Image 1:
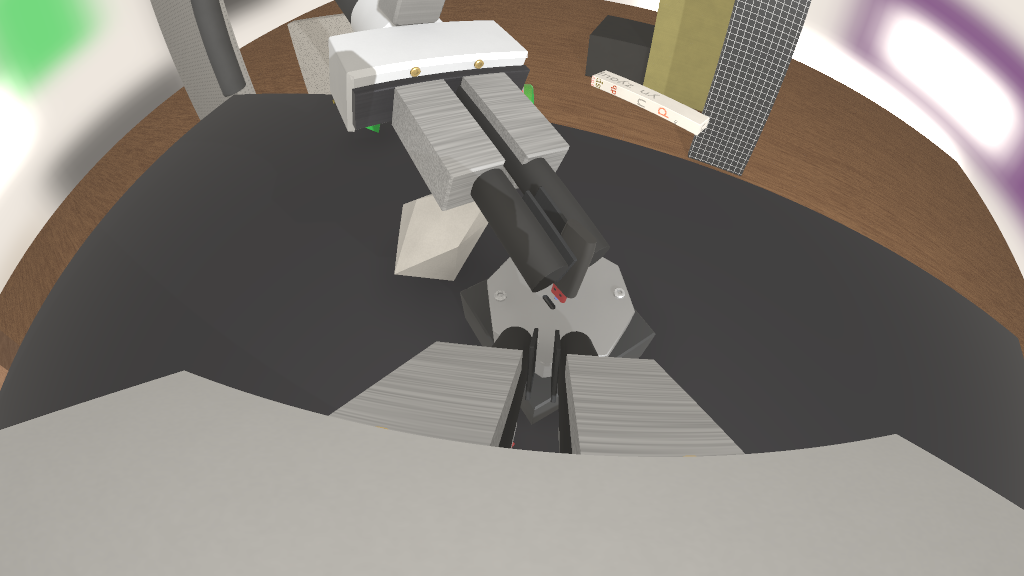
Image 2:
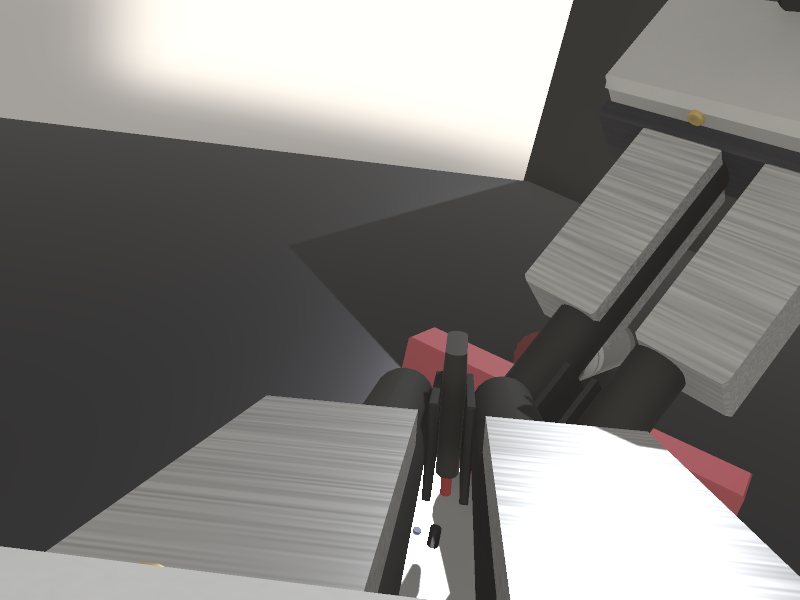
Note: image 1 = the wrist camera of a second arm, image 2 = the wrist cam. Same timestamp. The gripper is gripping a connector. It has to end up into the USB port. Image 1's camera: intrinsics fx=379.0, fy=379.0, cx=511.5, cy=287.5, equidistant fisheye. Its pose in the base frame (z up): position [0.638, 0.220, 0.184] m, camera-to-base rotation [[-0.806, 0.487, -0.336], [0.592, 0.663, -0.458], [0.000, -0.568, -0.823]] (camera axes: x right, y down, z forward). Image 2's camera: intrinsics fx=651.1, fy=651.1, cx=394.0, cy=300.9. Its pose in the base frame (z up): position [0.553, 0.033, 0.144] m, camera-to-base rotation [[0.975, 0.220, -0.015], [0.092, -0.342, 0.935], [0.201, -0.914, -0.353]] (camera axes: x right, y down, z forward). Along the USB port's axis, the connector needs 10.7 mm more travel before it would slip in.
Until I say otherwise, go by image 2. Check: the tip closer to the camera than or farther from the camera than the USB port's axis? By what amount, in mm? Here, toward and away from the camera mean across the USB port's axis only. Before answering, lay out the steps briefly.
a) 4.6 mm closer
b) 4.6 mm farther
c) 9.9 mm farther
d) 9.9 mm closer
Image 2: tip at x=445, y=486, USB port at x=434, y=536
Image 1: tip at x=558, y=296, USB port at x=549, y=302
Let g be the gap along the axis, d the offset away from image 2's camera, and s the offset to the right in image 2
s ≈ -0.5 mm
In image 2 it looks 11.3 mm out along the axis: 0.78 g + 0.63 d = 11.3
In image 1 it looks 3.0 mm out along the axis: 0.54 g - 0.66 d - 0.52 s = 3.0
Solving: g = 10.7 mm, d = 4.6 mm
Answer: b
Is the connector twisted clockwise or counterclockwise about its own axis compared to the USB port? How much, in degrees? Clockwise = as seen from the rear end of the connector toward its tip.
counterclockwise, 4°
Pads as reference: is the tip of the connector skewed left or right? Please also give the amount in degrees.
0°
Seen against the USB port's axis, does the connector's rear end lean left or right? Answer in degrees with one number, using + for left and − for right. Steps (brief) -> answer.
Tip at x=445, y=486
30 mm back along its center line: x=455, y=370
If it were straight, that would be at x=477, y=374
The difference has a component of 22.6 px left
At about 4.63 px/mm, that's 22.6 / 4.63 = 4.9 mm
Its rear end leans asin(4.9 / 30) = 9° that way, so its tip points right
Answer: 9
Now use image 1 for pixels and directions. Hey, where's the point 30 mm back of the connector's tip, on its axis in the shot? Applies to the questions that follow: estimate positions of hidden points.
x=576, y=244
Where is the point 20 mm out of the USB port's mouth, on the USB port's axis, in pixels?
x=553, y=275
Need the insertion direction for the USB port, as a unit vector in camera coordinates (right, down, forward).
[0.00, 0.57, 0.82]
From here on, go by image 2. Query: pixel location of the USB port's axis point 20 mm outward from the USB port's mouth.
x=454, y=465
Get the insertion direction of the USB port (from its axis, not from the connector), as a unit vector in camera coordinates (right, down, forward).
[-0.20, 0.91, 0.35]
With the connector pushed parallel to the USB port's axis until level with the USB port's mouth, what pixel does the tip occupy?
x=435, y=522
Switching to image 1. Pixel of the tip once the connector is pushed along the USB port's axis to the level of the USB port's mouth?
x=555, y=309
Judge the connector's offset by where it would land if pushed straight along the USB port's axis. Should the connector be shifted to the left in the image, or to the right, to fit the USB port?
It should be shifted to the left.
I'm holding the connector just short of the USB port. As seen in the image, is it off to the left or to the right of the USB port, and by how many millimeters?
To the right, 3.4 mm
